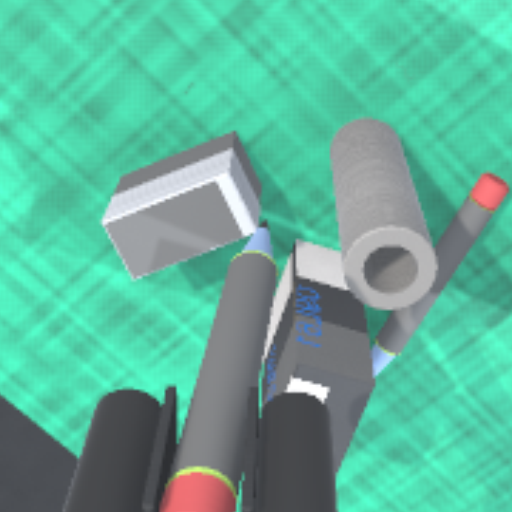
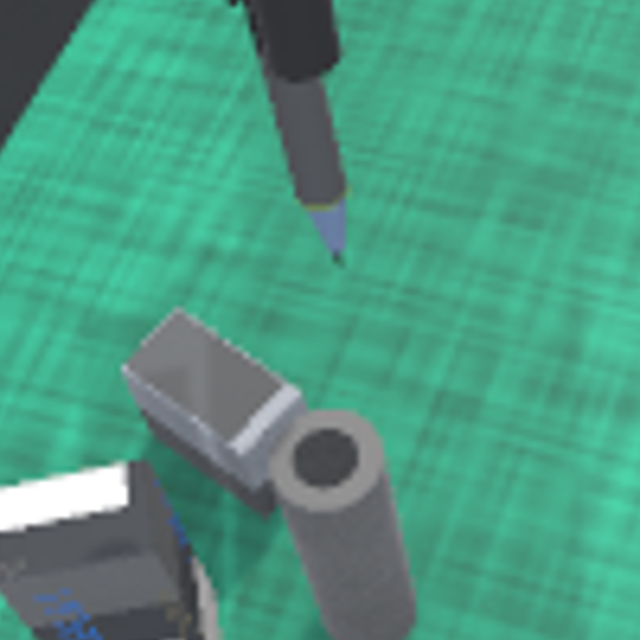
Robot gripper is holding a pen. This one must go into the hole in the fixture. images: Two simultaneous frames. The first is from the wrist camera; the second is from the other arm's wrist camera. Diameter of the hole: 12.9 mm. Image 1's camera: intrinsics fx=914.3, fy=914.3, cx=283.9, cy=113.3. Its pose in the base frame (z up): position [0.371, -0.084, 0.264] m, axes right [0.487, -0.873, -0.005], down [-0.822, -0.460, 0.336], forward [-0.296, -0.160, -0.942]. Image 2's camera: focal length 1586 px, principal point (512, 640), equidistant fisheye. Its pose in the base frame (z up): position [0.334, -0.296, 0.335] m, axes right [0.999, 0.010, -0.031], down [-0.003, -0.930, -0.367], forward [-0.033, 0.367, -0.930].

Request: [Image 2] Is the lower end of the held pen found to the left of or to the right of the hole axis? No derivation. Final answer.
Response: right
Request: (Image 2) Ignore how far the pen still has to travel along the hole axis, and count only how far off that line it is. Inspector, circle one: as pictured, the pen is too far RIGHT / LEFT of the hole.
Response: Right
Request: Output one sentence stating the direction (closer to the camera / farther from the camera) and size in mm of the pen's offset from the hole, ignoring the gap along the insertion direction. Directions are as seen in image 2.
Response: The pen is 33 mm farther from the camera.
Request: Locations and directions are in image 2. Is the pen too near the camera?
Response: No
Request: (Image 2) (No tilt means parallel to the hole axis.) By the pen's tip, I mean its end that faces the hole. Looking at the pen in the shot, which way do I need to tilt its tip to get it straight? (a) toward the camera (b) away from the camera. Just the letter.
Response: b
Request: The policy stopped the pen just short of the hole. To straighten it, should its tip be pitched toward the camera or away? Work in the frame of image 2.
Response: Its tip should be pitched away from the camera.
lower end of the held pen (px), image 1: (265, 221)
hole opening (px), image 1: (390, 269)
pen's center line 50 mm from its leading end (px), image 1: (233, 358)
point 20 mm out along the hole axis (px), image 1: (400, 316)
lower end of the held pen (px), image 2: (341, 266)
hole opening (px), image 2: (325, 458)
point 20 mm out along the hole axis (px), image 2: (309, 405)
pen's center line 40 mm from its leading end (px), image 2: (304, 122)
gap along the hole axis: 13 mm
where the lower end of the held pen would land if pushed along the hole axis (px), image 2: (349, 304)
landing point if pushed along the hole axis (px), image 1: (266, 195)
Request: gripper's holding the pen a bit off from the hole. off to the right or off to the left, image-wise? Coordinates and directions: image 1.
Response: to the left
